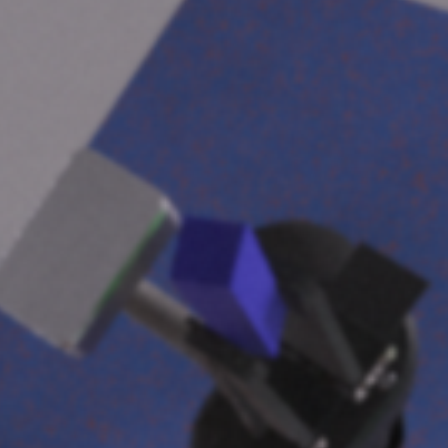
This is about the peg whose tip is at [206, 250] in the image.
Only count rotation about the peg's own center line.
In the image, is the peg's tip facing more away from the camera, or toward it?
toward
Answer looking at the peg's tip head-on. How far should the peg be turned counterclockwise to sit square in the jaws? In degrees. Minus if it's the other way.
-23
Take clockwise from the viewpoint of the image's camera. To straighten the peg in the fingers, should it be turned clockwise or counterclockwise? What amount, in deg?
23 degrees clockwise
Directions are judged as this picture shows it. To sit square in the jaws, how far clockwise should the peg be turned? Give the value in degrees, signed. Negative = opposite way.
23
